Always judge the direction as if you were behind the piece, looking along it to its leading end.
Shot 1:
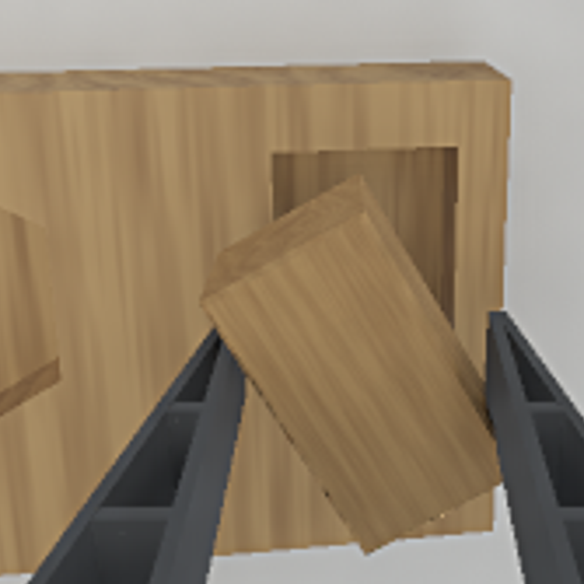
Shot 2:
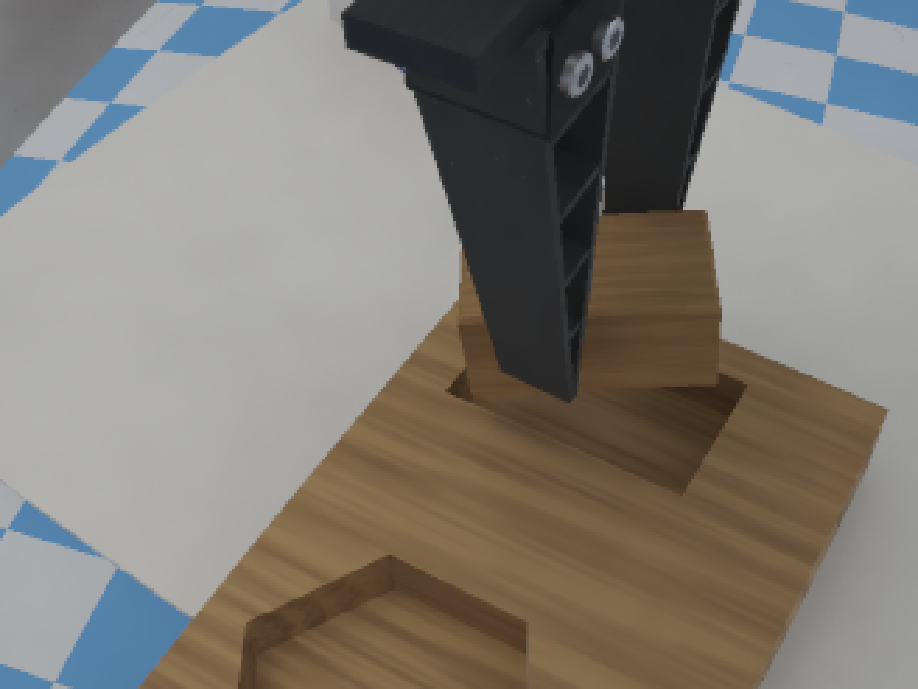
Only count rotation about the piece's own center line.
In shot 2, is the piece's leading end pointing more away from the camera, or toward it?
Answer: away
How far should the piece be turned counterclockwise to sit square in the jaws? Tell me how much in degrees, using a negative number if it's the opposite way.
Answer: -30
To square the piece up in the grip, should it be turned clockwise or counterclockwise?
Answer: clockwise
